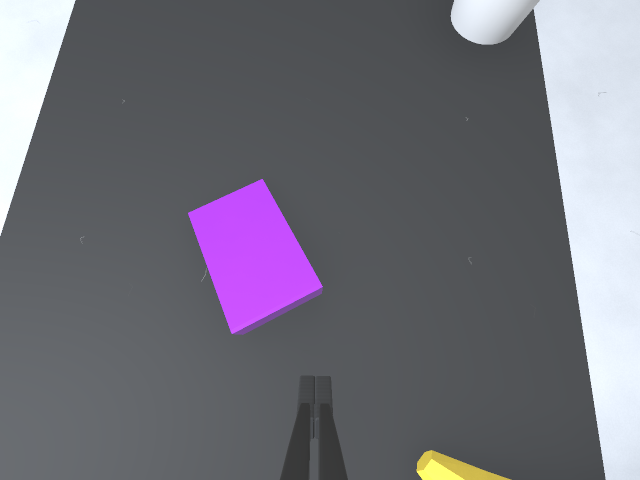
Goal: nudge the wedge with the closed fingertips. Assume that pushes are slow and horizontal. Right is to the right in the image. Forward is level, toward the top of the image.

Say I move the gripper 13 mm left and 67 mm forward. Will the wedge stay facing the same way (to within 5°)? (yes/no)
no

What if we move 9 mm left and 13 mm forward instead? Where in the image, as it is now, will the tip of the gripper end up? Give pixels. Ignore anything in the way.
[296, 357]
